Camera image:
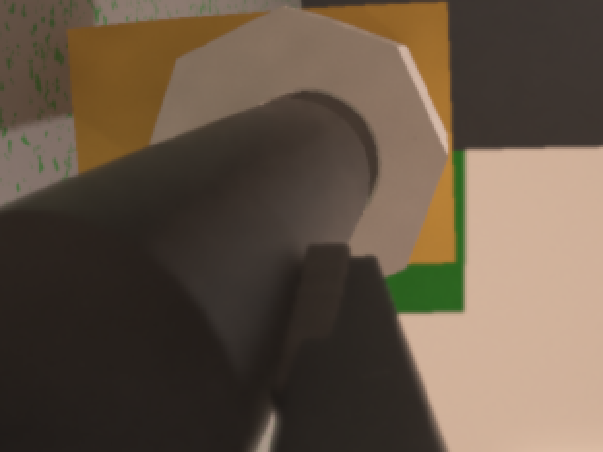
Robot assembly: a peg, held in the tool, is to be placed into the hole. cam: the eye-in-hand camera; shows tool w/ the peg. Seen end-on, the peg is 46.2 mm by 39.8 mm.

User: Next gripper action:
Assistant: It's lined up and straight, so guide it straight in.
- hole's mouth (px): (305, 164)
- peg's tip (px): (290, 178)
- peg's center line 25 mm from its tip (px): (272, 195)
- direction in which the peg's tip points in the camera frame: [0.01, -0.25, 0.97]
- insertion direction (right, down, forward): [0.01, -0.25, 0.97]
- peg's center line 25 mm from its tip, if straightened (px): (272, 195)
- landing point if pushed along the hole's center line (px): (305, 164)
